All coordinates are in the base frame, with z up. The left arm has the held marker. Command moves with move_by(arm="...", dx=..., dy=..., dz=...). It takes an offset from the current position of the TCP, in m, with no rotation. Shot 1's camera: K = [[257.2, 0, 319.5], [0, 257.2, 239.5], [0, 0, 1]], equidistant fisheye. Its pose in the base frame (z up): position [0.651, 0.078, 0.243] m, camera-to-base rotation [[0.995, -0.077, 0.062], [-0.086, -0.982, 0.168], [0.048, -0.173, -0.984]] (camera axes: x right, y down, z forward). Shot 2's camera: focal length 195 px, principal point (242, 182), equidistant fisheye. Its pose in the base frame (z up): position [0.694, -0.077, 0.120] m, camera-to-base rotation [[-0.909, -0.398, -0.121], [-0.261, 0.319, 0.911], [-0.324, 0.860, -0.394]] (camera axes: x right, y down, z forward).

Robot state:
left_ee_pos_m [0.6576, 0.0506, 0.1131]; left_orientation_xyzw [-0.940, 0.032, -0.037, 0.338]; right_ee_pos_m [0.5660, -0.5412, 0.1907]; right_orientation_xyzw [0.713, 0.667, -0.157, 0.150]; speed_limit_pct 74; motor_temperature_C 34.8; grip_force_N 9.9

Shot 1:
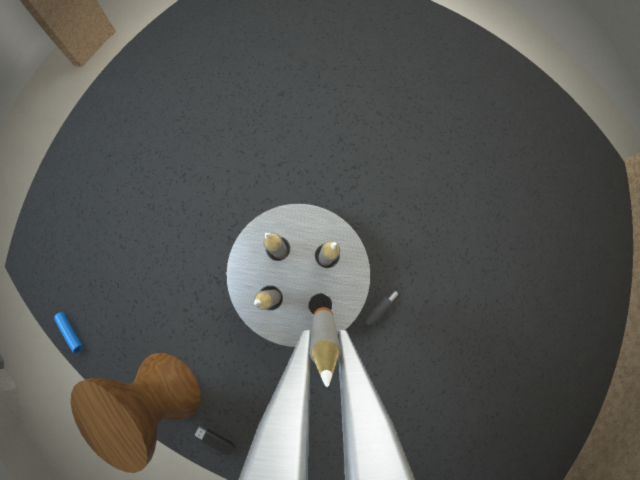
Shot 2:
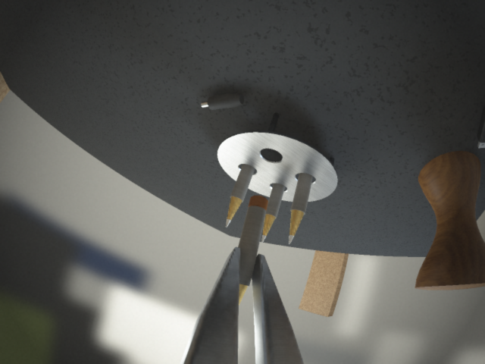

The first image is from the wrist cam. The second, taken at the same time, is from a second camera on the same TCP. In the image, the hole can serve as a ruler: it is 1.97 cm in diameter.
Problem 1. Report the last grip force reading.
9.9 N
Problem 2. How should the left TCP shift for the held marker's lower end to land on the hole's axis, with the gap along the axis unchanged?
move_by(arm="left", dx=0.0005, dy=0.0043, dz=0.0000)
